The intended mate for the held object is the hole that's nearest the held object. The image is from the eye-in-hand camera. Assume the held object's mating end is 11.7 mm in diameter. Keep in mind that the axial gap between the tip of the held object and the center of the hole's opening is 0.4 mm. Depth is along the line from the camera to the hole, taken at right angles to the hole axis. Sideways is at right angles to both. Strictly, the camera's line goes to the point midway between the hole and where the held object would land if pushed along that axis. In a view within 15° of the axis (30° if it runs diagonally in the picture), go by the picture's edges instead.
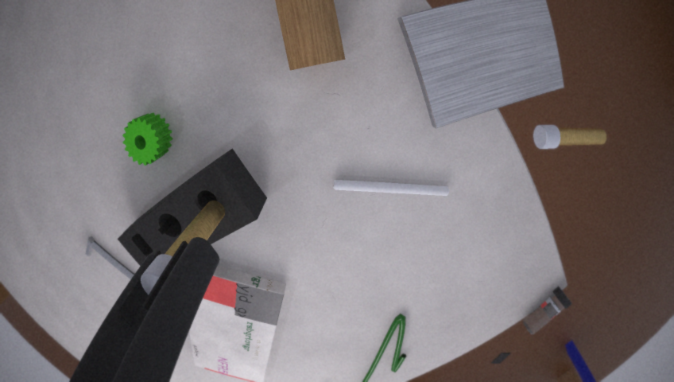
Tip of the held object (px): (215, 210)
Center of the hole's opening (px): (206, 201)
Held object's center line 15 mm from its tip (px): (205, 223)
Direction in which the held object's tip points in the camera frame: [0.01, -0.39, 0.92]
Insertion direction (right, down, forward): [0.00, -0.43, 0.90]
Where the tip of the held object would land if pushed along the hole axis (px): (215, 209)
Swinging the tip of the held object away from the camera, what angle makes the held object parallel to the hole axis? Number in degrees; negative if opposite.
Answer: -1
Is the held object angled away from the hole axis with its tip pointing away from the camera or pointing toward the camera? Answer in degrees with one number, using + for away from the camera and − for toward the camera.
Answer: +1
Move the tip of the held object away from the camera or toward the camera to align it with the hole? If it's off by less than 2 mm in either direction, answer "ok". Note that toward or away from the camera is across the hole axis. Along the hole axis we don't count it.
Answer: ok
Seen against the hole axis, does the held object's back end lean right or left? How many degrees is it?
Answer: 2° left
